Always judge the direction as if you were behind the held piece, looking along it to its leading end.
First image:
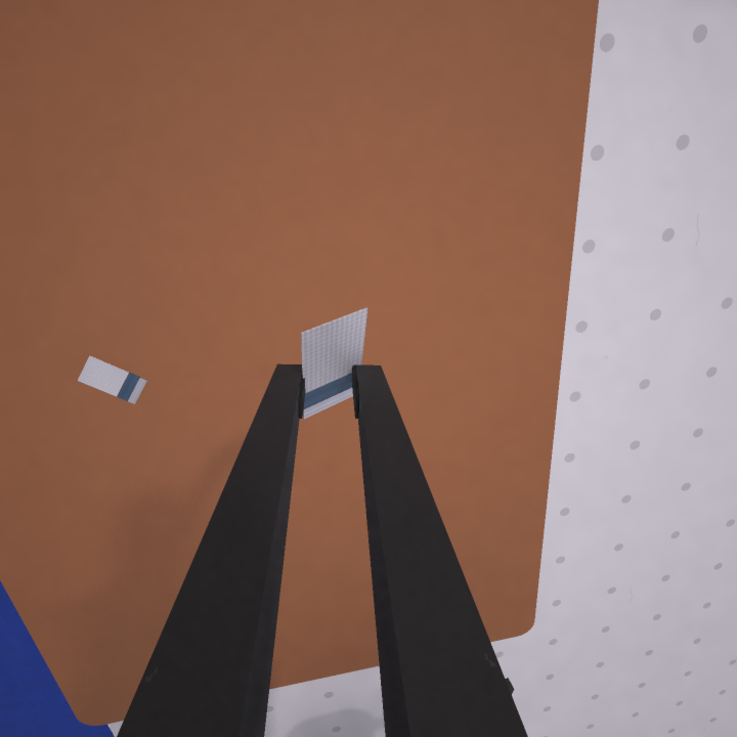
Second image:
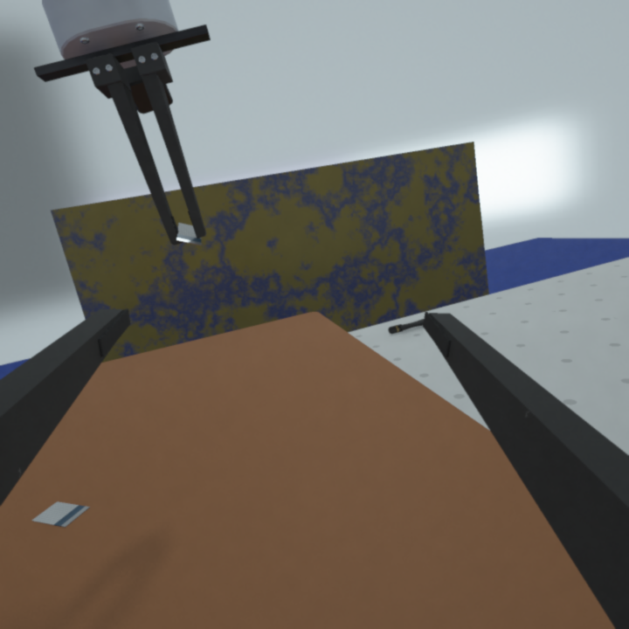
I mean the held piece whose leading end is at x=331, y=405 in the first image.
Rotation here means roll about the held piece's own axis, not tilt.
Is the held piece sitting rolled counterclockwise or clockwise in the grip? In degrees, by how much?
Counterclockwise, 31 degrees
